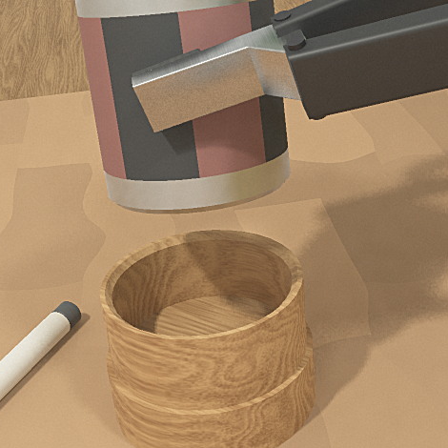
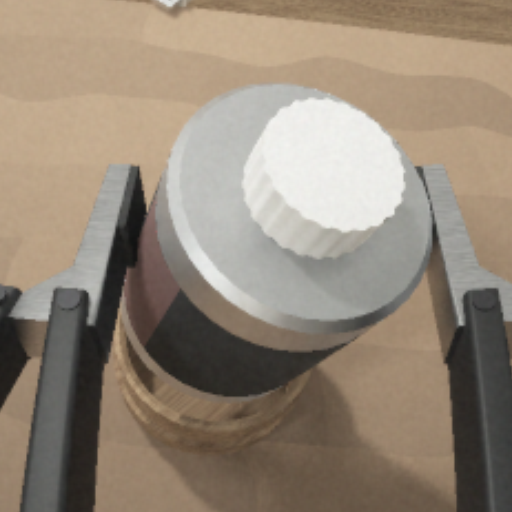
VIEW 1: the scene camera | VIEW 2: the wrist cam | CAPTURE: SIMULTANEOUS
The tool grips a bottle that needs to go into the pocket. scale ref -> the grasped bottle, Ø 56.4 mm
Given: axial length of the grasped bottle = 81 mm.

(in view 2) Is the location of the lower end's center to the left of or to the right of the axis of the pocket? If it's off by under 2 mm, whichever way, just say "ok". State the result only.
ok
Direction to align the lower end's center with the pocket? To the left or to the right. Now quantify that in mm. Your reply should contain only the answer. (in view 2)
0.9 mm right
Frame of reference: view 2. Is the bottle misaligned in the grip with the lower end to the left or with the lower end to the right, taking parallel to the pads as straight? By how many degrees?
19° left
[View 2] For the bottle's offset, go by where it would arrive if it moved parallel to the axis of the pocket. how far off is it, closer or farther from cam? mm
closer, 3.2 mm
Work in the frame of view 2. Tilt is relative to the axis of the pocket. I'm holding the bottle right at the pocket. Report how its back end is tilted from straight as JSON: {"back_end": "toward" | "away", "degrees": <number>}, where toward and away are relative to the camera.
{"back_end": "away", "degrees": 2}
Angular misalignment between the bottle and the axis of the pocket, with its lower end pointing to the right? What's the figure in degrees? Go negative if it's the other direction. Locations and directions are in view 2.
-10
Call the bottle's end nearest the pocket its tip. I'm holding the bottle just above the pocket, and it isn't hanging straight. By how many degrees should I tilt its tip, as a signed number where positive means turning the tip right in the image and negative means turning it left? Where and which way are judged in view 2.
10°
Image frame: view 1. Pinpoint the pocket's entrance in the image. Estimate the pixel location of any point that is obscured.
(201, 279)
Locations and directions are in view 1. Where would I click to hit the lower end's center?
(200, 187)
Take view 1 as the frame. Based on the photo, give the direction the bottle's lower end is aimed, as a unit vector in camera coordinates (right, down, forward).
[0.10, 0.94, 0.32]
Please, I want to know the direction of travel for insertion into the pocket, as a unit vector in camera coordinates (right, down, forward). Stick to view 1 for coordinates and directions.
[0.06, 0.87, 0.48]
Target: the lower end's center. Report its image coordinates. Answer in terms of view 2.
(219, 306)
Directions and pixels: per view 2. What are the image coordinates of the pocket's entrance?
(216, 332)
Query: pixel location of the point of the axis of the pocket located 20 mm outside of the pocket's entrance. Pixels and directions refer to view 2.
(221, 312)
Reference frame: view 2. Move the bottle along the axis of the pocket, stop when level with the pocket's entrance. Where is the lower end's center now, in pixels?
(211, 340)
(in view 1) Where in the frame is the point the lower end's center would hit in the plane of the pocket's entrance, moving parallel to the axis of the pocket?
(211, 280)
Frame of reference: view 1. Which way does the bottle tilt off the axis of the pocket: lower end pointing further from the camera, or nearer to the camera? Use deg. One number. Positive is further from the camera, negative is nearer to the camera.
-10
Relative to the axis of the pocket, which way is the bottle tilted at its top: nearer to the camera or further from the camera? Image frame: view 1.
further
